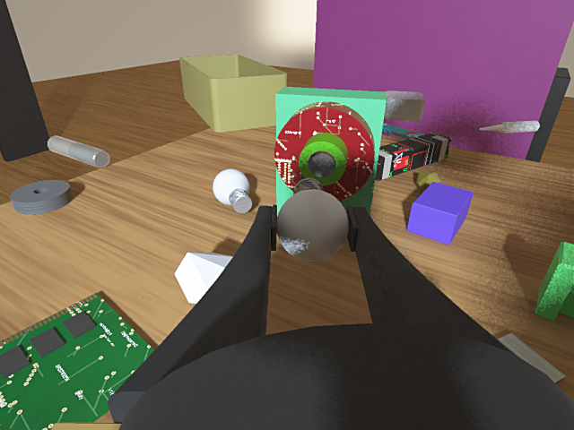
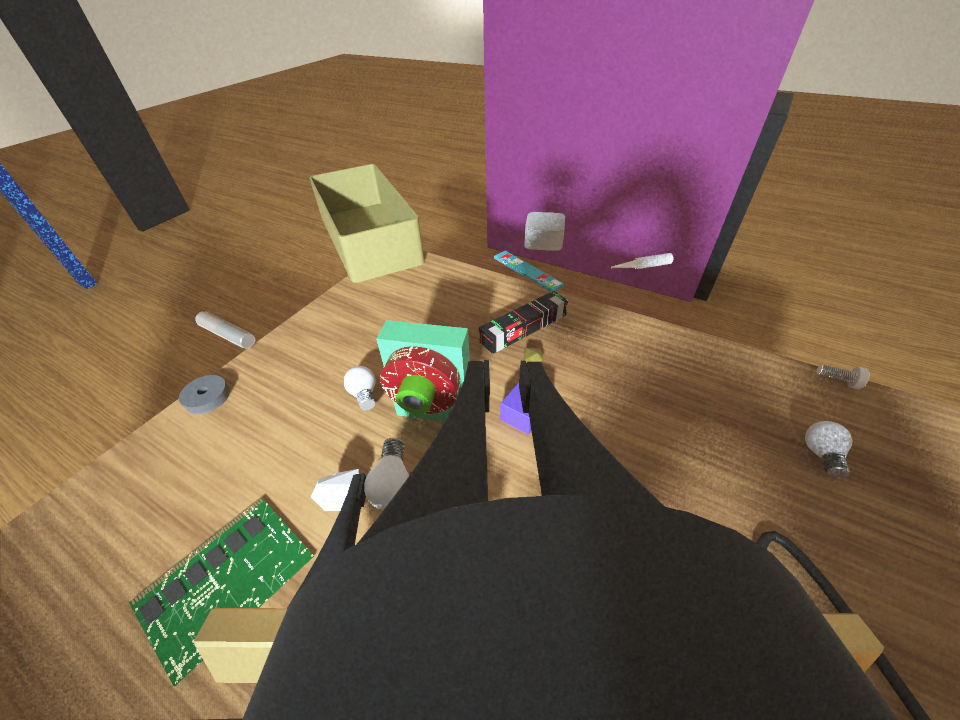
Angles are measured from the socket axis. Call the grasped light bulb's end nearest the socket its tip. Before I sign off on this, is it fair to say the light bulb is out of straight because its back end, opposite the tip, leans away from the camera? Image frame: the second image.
No

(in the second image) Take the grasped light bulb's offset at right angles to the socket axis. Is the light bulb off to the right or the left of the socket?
It's off to the left.

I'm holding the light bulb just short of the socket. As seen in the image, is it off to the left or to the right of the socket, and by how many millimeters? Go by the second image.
To the left, 2 mm

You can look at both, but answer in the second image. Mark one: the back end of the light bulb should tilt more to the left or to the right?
left

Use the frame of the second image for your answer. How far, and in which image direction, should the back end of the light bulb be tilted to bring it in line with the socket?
11° to the left

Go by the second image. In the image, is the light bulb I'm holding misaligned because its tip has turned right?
No
